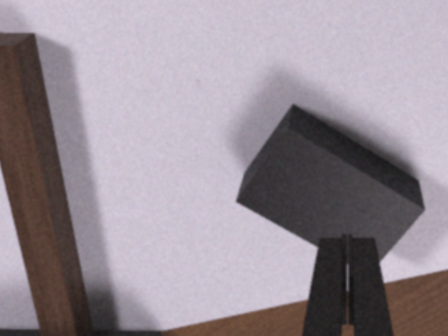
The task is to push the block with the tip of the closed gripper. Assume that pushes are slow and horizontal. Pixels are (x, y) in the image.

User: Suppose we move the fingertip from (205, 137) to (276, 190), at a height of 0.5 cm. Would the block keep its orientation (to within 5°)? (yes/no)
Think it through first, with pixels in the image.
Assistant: In the image, it goes mostly right.
The center of mass is at (331, 190). Projected to the push's height, it's at (331, 181).
The push's line passes below the center of mass.
Pushing right, below the center of mass, turns it counterclockwise.
Answer: no
